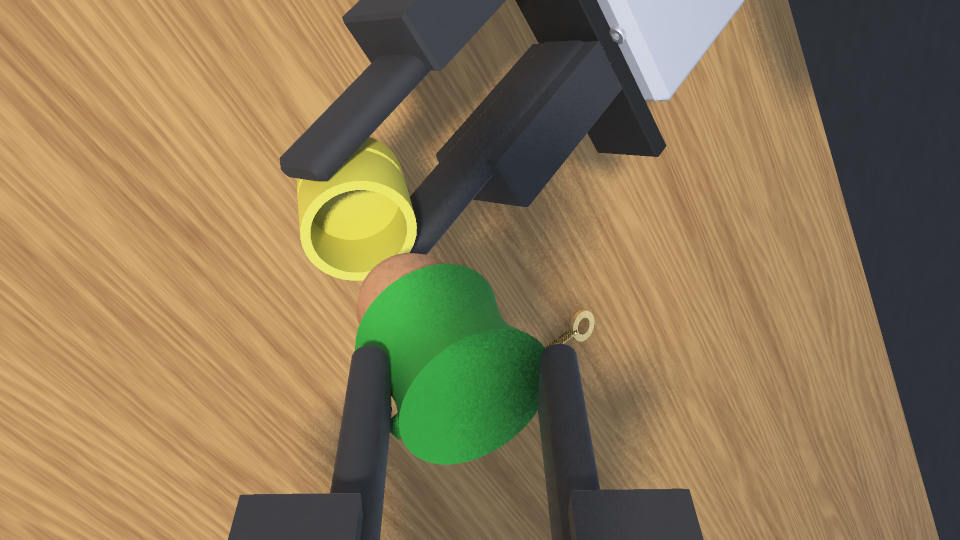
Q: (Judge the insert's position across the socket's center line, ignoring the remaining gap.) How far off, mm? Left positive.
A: -6 mm
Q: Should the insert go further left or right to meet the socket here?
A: left
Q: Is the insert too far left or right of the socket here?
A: right
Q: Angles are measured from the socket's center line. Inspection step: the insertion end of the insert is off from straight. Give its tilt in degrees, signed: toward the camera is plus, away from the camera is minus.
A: 2.4°
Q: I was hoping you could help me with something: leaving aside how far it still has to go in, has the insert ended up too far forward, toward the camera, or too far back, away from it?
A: back
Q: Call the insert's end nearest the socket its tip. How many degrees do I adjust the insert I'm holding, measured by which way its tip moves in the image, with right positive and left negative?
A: 14.7°
